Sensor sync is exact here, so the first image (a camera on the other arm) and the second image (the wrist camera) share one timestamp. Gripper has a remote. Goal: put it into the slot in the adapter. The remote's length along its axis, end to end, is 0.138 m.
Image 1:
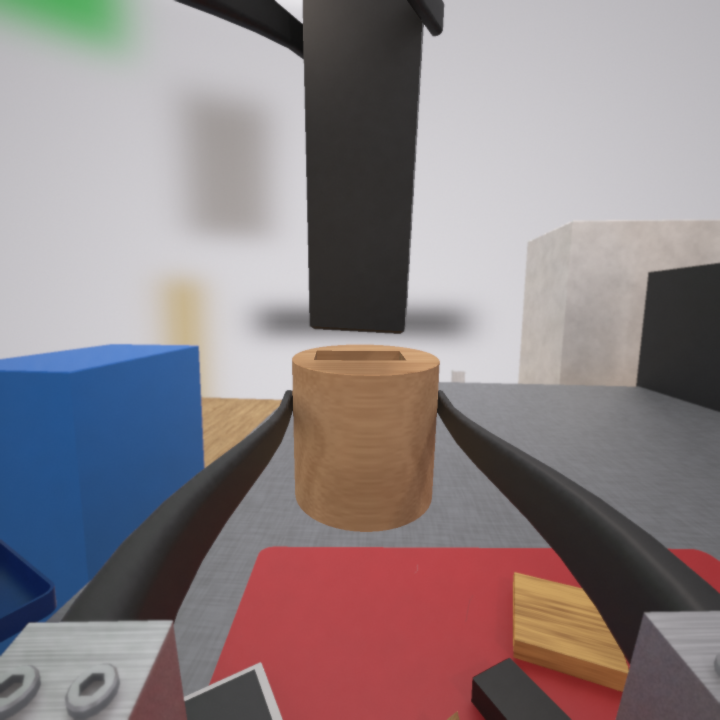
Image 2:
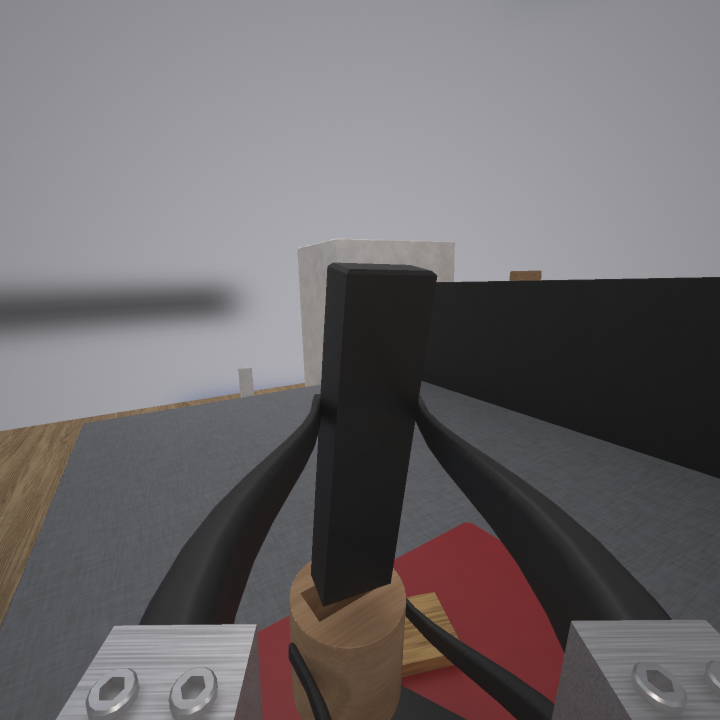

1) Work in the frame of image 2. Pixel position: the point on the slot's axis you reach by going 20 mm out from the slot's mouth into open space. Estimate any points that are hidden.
(340, 554)
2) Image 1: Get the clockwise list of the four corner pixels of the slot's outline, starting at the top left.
(316, 350), (399, 351), (406, 360), (313, 360)
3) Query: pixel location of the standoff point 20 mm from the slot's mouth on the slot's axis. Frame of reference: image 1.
(359, 302)
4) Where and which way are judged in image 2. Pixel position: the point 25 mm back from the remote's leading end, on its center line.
(354, 537)
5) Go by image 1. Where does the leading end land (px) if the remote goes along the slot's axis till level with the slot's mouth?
(359, 360)
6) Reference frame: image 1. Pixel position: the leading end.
(359, 326)
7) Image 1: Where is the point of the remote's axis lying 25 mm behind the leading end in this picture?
(361, 253)
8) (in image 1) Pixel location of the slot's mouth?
(359, 355)
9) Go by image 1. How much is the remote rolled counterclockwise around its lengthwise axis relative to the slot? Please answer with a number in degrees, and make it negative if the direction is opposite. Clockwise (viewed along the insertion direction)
-11.2
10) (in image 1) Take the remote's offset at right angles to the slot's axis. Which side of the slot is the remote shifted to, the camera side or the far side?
The camera side, 8.5 mm.
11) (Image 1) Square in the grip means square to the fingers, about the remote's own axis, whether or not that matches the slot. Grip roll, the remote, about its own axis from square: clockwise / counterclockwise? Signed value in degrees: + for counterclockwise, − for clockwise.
22.6
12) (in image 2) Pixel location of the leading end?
(350, 581)
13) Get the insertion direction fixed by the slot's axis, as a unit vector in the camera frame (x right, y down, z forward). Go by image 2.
[-0.01, 0.97, 0.26]
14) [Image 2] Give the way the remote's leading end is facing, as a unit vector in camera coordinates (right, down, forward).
[-0.08, 0.94, 0.34]
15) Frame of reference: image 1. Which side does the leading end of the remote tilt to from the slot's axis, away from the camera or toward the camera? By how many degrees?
away, 6.5°
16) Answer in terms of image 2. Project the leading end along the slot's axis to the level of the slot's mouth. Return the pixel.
(350, 602)
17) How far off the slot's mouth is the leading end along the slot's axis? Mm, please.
12.0 mm
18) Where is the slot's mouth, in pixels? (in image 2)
(340, 589)
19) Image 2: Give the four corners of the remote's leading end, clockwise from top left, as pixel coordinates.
(314, 578), (372, 559), (386, 584), (324, 605)
